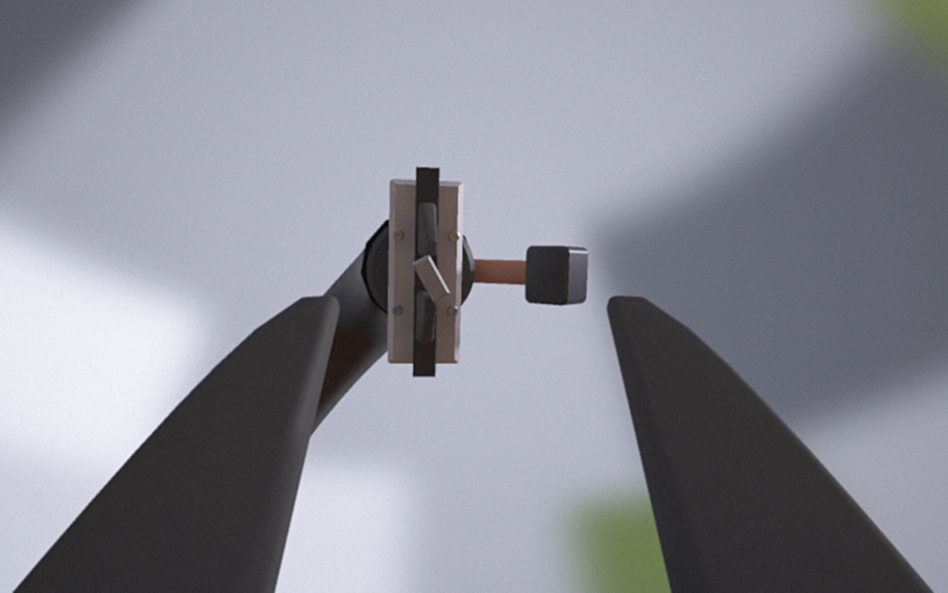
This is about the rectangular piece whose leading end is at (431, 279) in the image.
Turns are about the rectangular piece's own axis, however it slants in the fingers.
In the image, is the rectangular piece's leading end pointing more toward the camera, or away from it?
Toward
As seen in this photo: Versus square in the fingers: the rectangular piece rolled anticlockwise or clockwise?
Anticlockwise
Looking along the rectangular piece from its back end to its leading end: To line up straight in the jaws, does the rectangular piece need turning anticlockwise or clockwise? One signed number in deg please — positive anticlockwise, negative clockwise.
+30.1
